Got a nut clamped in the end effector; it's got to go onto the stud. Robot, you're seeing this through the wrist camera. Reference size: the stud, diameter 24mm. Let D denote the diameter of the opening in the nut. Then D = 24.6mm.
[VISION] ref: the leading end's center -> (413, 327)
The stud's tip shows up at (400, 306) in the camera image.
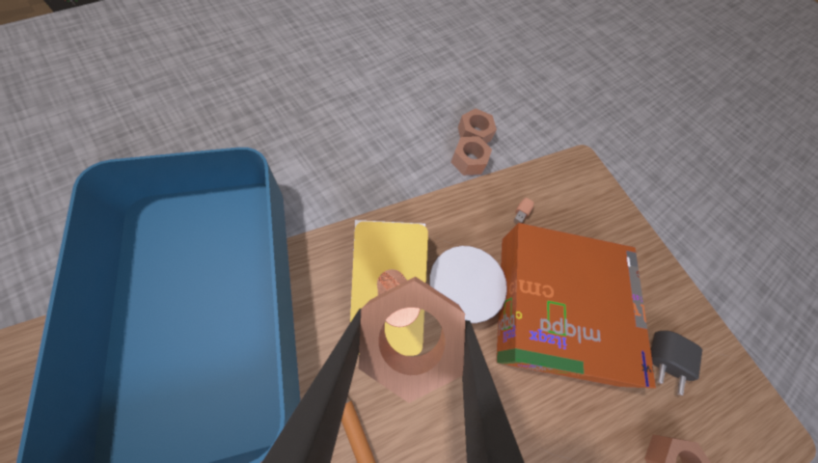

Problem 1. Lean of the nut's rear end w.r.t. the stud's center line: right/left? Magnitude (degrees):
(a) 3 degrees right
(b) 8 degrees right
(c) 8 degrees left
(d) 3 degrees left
c
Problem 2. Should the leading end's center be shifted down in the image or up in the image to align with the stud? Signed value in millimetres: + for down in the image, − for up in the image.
0
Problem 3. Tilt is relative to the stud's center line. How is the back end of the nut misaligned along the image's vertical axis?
Tilted up
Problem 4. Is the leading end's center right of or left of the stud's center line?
Right
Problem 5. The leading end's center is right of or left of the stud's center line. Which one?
Right
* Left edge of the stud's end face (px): (380, 307)
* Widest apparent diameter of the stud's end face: 40 px
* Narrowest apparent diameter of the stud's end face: 39 px
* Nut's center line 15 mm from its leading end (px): (412, 337)
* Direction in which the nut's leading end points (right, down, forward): [0.04, 0.06, 1.00]
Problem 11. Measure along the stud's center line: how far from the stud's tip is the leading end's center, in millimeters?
Can't tell exactly when looking along the axis: probably 22 to 41 mm. A side view would help.
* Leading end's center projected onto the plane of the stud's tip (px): (404, 307)
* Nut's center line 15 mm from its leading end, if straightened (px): (417, 339)
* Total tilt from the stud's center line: 9 degrees
